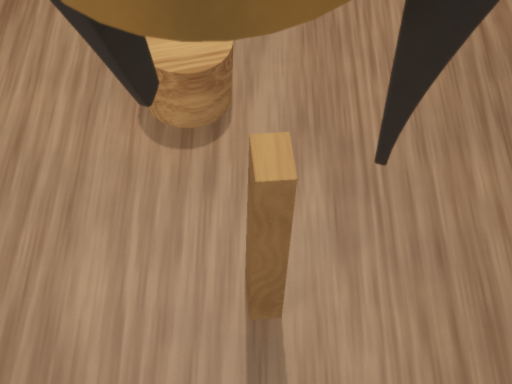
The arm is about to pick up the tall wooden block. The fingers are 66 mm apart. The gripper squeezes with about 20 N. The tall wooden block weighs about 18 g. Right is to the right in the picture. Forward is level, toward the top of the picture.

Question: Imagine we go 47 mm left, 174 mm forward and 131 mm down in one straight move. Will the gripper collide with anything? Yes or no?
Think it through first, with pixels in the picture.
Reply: Path of the gripper's tip: (263, 122) to (168, 49)
Height above the table: 141 mm to 10 mm
After 200 mm, a finger hits the cylinder at (230, 48).
Answer: Yes
